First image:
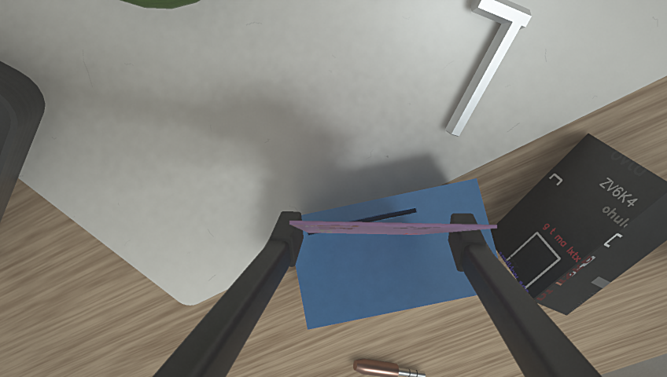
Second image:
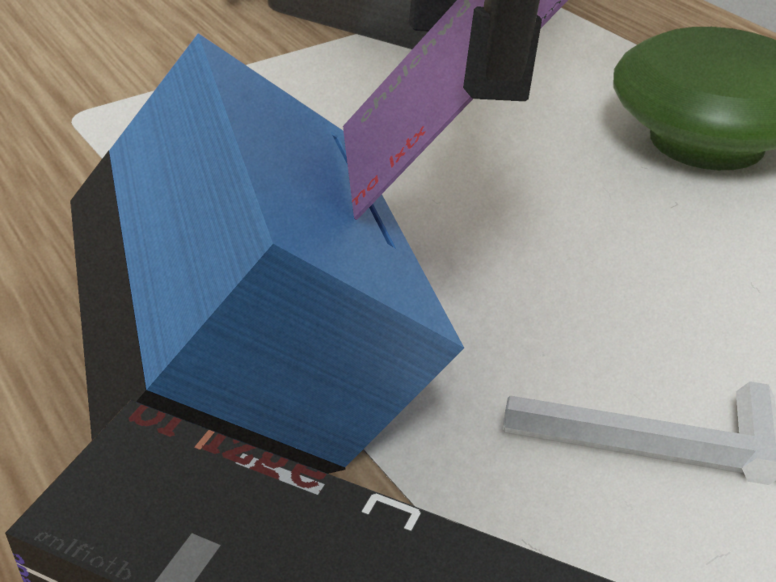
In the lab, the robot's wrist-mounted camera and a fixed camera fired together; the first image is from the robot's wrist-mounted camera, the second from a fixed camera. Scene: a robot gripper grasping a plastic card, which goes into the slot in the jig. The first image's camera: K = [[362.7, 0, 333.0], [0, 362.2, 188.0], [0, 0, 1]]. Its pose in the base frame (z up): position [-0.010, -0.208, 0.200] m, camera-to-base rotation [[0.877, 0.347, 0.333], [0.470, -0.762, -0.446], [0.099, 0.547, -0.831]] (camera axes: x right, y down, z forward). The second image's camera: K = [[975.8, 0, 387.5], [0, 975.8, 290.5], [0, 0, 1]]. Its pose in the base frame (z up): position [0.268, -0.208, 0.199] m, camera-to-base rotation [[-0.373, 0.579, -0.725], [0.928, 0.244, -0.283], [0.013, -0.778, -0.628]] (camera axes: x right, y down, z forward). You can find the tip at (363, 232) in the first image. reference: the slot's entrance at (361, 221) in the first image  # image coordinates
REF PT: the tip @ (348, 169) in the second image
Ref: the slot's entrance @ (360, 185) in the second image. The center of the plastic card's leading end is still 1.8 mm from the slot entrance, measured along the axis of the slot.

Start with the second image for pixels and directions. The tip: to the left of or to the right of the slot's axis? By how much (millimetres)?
left, 5.2 mm

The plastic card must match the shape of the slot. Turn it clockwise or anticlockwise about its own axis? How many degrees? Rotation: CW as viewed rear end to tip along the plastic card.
anticlockwise, 13°

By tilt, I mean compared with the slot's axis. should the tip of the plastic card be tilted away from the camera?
no

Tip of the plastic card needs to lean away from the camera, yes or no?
No

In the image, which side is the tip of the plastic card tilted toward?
Left

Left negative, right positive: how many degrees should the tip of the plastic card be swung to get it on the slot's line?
2°

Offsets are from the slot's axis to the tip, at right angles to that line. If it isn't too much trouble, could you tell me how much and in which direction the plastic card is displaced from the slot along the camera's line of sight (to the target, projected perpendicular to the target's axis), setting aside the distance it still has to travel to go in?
2.5 mm toward the camera
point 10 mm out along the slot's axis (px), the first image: (362, 220)
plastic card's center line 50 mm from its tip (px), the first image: (375, 229)
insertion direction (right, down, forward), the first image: [0.05, 0.14, 0.99]
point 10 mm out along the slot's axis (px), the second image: (385, 157)
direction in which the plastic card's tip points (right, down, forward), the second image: [-0.67, 0.66, 0.36]
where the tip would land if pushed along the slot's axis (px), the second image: (344, 174)
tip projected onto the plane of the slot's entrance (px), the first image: (362, 232)

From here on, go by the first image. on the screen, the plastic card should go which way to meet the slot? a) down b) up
b

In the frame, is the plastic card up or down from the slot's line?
It's down from the line in the frame.
